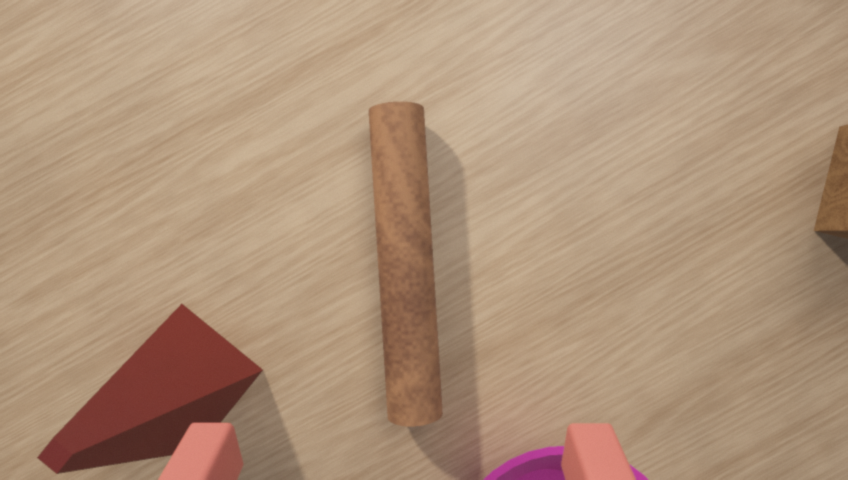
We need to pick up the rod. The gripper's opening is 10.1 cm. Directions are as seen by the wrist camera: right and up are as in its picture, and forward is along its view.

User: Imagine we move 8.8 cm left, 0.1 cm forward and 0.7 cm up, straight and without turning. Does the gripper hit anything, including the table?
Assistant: Yes
